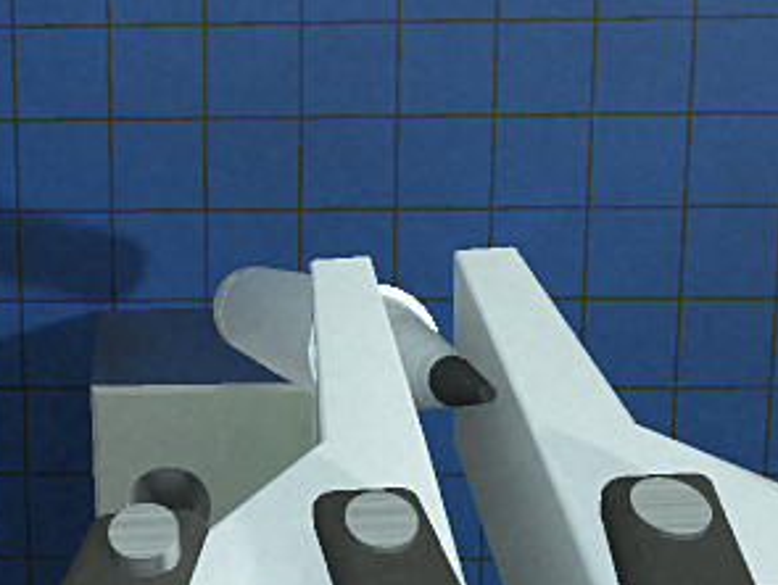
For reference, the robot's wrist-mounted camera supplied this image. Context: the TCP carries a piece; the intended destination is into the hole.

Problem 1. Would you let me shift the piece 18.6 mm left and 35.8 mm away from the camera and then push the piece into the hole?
No. Swing the piece's tail end 7 degrees left and 18 degrees away from the camera, pivoting on its leading end. Then make that move, and guide it straight in.

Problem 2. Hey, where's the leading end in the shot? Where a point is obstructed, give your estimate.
(254, 309)

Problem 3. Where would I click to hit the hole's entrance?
(169, 506)

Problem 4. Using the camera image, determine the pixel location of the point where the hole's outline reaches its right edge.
(210, 502)

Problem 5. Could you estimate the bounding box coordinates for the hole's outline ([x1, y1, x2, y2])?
[127, 467, 210, 544]

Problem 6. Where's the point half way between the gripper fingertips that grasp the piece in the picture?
(413, 353)

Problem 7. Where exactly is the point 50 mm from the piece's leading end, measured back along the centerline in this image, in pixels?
(324, 334)

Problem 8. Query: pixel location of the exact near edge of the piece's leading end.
(248, 272)

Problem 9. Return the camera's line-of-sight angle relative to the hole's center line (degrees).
31 degrees

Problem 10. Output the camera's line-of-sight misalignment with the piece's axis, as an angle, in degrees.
11 degrees

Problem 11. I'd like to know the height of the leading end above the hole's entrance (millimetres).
2.2 mm

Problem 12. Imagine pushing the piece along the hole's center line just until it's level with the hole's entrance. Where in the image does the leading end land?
(252, 304)
